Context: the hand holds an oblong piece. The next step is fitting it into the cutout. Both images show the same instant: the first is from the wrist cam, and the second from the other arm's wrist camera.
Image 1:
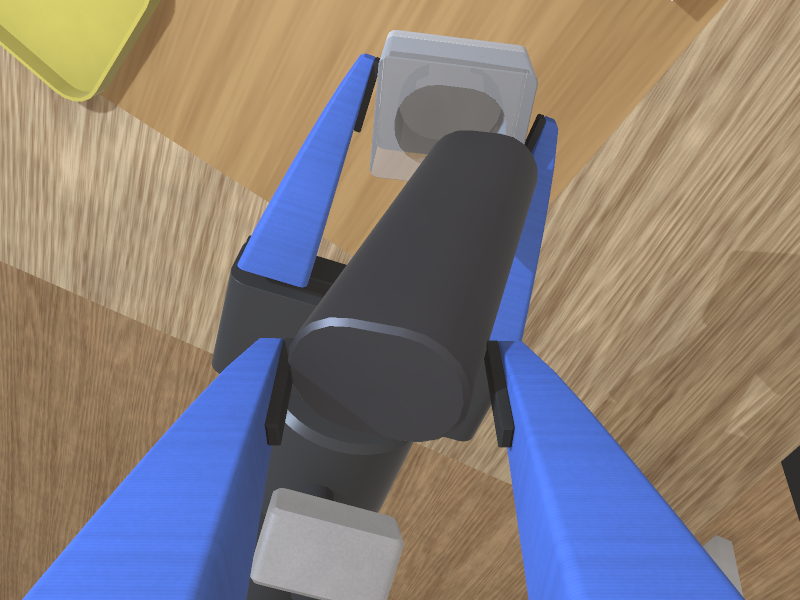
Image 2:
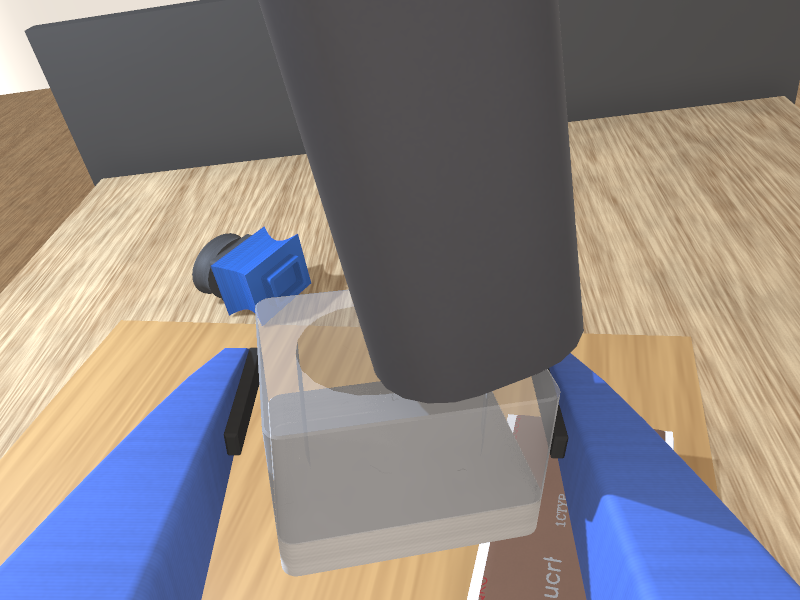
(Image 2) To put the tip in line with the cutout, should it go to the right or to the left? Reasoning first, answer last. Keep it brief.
Tip at (477, 341), cutout at (395, 343)
Gap along the axis ≈ 6.2 mm
Pushed straight in, it lands at (474, 370)
Its miss has a component of 80.6 px to the right
Scale that way ≈ 5.67 px/mm
Offset = 80.6 / 5.67 = 14.2 mm
Answer: left
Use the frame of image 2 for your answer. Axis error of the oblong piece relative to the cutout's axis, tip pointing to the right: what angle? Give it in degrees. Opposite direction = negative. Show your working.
Tip at (477, 341)
50 mm back along its center line: (418, 35)
If it were straight, that would be at (504, 23)
The difference has a component of 86.0 px to the left
At about 7.97 px/mm, that's 86.0 / 7.97 = 10.8 mm
Its back end leans asin(10.8 / 50) = 12° that way, so its tip points to the right
Answer: 12
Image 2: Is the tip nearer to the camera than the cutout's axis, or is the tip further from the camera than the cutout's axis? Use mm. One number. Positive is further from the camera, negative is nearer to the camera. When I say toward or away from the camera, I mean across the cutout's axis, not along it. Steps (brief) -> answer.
Image 2: tip at (477, 341), cutout at (395, 343)
Image 1: tip at (481, 171), cutout at (450, 128)
Let g be the gap along the axis, d the offset away from image 2's camera, and s the offset to the right in image 2
s ≈ 14.2 mm
In image 2 it looks 0.3 mm out along the axis: 0.8 g + 0.6 d - 0.04 s = 0.3
In image 1 it looks 13.5 mm out along the axis: 0.34 g - 0.86 d + 0.38 s = 13.5
Solving: g = 6.3 mm, d = -6.9 mm
Answer: -6.9
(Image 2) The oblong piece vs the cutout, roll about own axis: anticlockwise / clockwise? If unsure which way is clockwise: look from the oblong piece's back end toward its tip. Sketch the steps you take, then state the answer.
Across its tip, its midline runs from (384, 375) to (566, 308)
Matched to the cutout, that would run from (382, 370) to (570, 312)
So it's rolled about 5° anticlockwise
Answer: anticlockwise
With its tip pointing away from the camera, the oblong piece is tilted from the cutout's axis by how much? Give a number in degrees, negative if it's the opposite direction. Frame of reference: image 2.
2
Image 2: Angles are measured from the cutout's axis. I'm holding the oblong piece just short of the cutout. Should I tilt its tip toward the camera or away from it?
Toward the camera.
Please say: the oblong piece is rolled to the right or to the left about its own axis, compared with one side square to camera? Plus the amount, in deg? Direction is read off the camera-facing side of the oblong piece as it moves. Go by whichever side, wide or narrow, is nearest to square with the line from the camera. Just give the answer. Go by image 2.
right, 16°
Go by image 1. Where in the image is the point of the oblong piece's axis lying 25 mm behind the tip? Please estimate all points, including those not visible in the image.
(466, 201)
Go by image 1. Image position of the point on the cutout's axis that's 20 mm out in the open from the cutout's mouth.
(450, 152)
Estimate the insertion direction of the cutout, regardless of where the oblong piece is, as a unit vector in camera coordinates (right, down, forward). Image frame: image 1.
[0.06, -0.56, 0.82]
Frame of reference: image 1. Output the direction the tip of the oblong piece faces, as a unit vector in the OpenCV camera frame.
[0.28, -0.51, 0.82]
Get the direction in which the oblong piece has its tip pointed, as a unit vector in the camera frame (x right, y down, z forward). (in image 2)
[0.21, 0.80, 0.56]
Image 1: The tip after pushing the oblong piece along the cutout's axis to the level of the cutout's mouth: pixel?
(481, 163)
